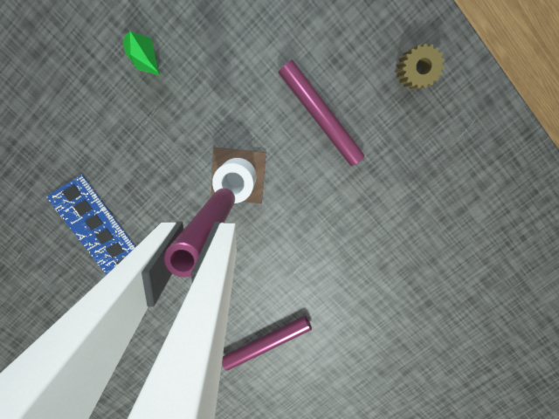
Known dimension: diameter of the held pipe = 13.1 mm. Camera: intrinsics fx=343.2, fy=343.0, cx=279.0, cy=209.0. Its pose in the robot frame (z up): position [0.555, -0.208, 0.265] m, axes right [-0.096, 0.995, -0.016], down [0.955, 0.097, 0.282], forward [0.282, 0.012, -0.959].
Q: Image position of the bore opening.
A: (232, 183)
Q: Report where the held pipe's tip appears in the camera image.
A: (224, 198)
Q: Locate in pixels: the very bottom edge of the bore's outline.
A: (233, 194)
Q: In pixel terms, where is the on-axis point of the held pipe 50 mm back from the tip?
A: (205, 226)
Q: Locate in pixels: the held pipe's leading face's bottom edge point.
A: (224, 209)
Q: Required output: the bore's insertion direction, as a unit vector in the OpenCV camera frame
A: [0.02, -0.28, 0.96]
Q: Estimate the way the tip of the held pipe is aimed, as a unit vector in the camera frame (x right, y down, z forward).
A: [0.02, -0.28, 0.96]
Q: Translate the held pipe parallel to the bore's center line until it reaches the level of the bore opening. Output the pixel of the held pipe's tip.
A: (233, 184)
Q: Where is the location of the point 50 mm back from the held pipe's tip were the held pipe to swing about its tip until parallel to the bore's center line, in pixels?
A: (205, 226)
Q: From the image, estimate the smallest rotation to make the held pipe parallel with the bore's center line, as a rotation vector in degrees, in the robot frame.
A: [0, 0, 0]
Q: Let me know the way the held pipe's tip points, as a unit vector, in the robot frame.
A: [0.00, 0.00, -1.00]
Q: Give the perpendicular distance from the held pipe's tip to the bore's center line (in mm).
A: 1.0 mm
